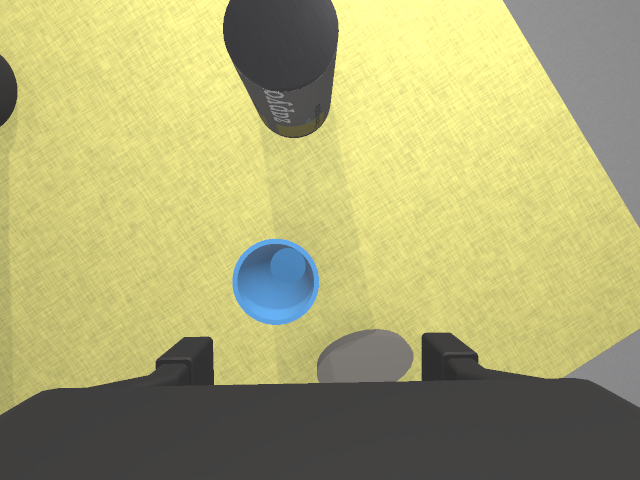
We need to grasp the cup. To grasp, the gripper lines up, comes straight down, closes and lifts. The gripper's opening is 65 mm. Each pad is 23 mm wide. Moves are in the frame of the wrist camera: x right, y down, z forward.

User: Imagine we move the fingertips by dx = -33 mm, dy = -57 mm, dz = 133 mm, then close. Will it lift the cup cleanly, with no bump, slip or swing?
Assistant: No.

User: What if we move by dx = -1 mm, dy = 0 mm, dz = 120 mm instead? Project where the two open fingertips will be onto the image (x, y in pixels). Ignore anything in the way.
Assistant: (270, 301) and (363, 299)

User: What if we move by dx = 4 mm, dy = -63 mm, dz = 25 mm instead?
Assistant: (247, 189) and (411, 187)

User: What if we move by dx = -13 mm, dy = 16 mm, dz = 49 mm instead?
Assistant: (223, 364) and (360, 361)

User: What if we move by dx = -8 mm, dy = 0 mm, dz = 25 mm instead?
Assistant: (216, 349) and (381, 346)

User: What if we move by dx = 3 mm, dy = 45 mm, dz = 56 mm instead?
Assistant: (259, 417) and (390, 414)

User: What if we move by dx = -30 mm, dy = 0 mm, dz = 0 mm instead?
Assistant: (117, 377) and (325, 373)

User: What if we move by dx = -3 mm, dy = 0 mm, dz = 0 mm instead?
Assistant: (204, 377) and (411, 373)
